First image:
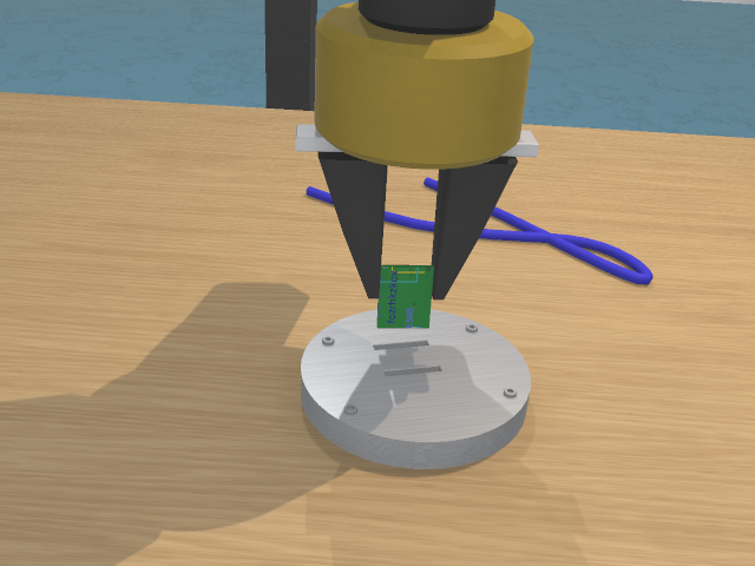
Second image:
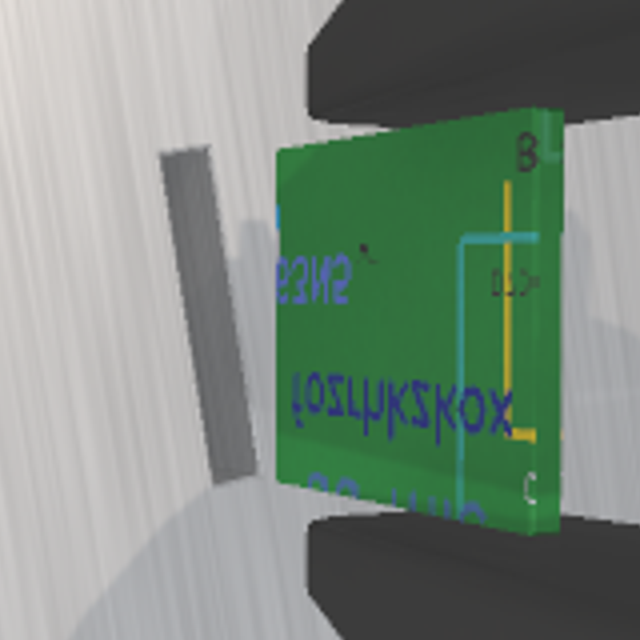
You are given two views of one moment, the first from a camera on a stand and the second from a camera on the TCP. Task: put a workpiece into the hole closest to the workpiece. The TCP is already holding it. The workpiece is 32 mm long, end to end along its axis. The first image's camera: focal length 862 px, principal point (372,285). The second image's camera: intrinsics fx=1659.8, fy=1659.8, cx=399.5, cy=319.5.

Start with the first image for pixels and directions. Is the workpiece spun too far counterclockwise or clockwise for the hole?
Clockwise
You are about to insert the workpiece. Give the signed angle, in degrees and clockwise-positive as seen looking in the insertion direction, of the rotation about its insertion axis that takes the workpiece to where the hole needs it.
-10°
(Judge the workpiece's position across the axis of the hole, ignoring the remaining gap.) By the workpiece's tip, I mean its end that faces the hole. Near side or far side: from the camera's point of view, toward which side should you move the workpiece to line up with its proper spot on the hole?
Far side
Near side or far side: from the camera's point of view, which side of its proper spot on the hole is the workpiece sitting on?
Near side
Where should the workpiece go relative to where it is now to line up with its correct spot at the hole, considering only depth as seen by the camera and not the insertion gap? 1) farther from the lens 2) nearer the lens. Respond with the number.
1
